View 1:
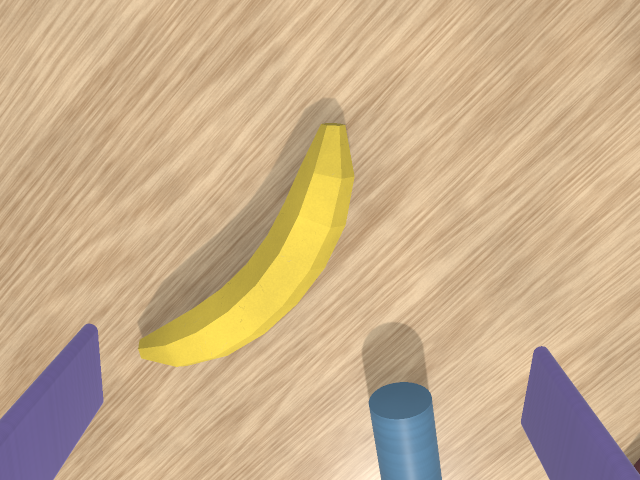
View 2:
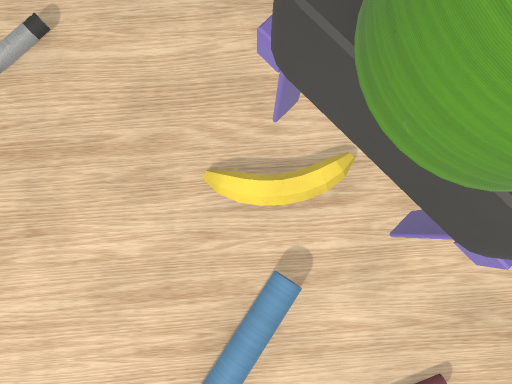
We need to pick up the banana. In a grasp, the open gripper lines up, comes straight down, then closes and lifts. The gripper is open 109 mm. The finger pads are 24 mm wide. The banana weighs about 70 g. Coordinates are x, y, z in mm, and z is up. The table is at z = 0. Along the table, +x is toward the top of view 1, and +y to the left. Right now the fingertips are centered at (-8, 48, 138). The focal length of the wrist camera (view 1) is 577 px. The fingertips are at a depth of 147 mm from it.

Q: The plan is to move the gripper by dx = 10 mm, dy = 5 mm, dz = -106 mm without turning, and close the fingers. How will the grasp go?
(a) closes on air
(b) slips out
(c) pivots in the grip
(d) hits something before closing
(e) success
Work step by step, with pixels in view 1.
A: Open fingertips: (180, 216) and (436, 229)
Their height above the table: 31 mm
Way in: clear.
Between the pads: nothing. They close 5 mm short of it.
Answer: a

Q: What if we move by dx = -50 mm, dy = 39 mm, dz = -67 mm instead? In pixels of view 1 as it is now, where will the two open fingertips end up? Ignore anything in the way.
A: (82, 390) and (359, 404)
